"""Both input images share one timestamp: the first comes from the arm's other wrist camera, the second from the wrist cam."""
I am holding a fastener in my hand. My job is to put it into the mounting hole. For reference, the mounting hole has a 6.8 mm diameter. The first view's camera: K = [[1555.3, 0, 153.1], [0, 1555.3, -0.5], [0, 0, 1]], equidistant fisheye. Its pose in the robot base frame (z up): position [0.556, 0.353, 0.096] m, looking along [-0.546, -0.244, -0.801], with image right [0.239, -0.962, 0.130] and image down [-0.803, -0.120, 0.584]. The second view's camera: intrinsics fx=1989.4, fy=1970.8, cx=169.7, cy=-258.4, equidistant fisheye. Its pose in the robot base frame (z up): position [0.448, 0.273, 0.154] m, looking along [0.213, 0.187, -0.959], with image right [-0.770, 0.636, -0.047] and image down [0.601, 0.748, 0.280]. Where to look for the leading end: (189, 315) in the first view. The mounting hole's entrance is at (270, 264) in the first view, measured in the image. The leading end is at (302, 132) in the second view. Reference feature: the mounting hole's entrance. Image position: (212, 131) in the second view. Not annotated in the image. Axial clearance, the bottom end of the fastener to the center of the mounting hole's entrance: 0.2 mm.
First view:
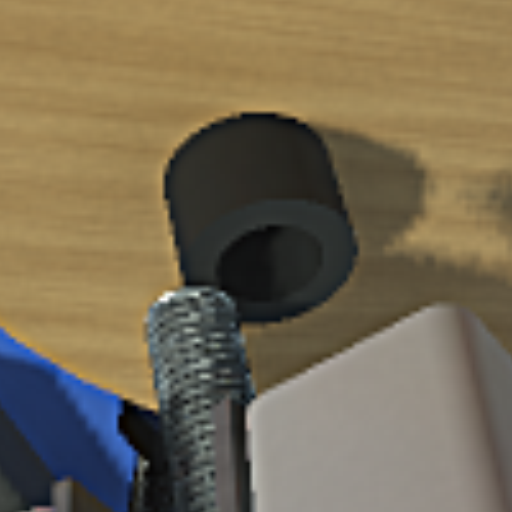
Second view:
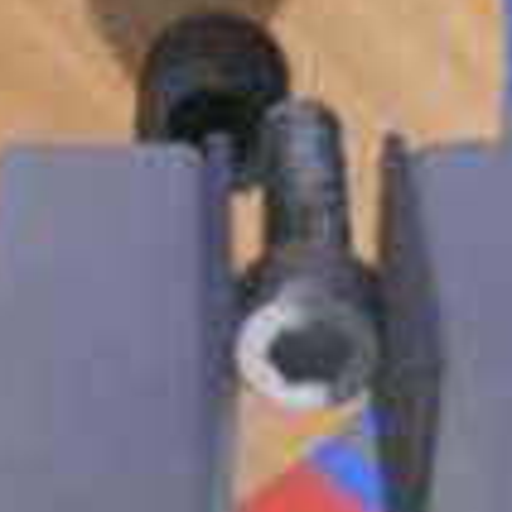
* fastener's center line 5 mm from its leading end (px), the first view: (201, 374)
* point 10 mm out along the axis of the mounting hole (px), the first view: (301, 386)
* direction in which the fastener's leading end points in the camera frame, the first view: [-0.13, -0.58, 0.80]
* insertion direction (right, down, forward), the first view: [-0.13, -0.58, 0.80]
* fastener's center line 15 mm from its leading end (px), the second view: (306, 241)
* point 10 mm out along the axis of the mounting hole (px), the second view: (208, 200)
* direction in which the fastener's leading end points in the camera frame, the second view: [0.05, -0.28, 0.96]
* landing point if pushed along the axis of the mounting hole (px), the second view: (302, 131)
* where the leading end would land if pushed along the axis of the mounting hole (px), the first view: (189, 313)
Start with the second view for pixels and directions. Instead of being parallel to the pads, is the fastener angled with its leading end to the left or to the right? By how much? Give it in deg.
3° right
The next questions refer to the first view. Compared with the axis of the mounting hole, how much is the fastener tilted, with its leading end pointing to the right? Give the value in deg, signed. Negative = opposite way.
0
